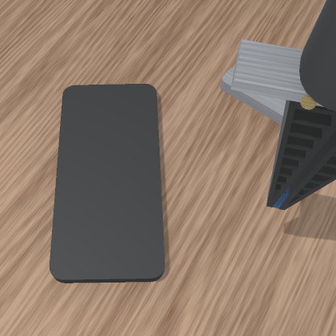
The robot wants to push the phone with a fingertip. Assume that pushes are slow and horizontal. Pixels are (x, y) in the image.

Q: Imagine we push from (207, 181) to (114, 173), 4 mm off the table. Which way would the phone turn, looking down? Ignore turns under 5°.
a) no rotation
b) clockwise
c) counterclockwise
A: a
